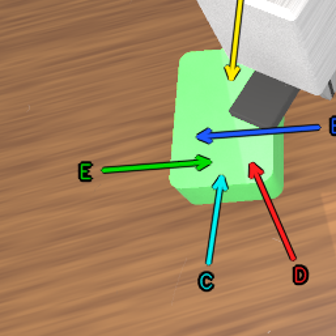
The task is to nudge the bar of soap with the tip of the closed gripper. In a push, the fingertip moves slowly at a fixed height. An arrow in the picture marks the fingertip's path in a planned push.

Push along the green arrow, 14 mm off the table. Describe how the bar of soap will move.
It slides, and turns counterclockwise by about 20° (seen from above).
